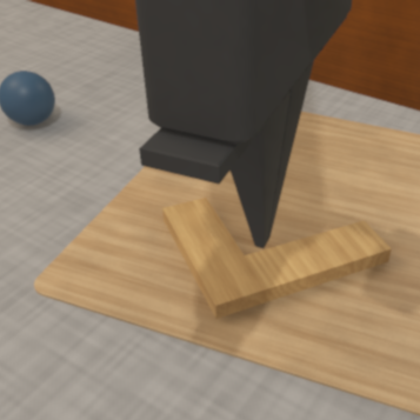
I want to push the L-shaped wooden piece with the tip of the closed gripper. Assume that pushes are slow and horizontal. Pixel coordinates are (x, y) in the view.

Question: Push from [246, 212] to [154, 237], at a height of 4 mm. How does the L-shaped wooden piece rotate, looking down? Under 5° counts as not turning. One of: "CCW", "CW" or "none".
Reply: CCW
